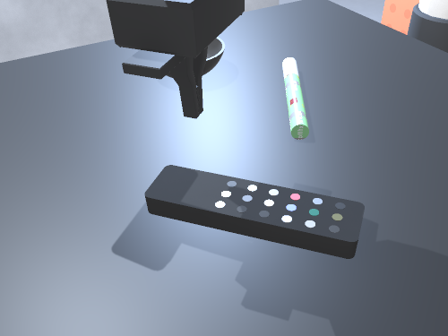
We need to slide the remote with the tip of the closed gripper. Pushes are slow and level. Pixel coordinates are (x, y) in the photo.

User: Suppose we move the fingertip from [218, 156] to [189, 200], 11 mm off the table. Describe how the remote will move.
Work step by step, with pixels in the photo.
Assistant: In the photo, it goes mostly down.
The center of mass is at [252, 208].
The push's line passes left of the center of mass.
Pushing down, left of the center of mass, turns it counterclockwise.
Answer: It slides, and turns counterclockwise by about 20° (seen from above).
